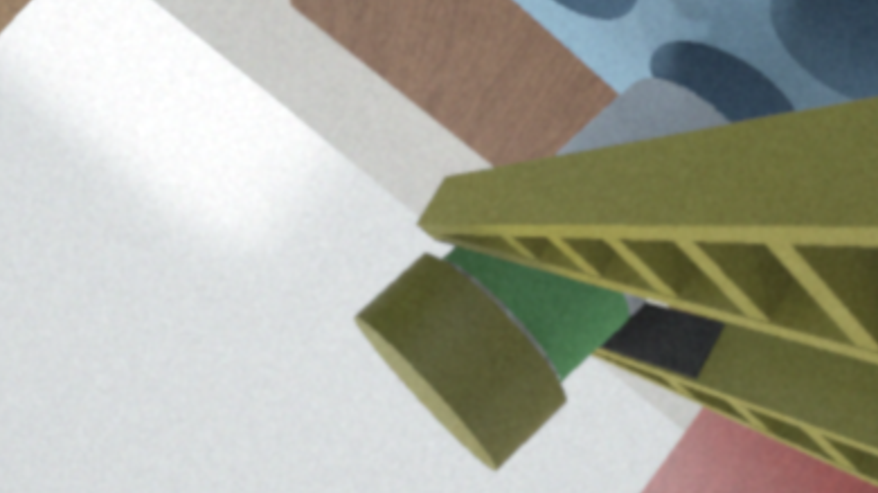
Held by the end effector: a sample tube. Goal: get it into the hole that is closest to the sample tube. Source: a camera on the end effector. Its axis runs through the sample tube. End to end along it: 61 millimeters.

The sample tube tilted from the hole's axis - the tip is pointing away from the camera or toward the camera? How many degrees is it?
1° away
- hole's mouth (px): (722, 100)
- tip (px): (693, 137)
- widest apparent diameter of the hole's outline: 171 px
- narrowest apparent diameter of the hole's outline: 83 px
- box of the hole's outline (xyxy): [649, 40, 801, 155]
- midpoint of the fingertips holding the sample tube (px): (502, 261)
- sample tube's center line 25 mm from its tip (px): (586, 238)
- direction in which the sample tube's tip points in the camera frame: [0.74, -0.66, 0.15]
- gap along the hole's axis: 8.3 mm
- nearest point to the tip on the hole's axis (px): (693, 137)
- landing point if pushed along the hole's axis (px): (722, 100)
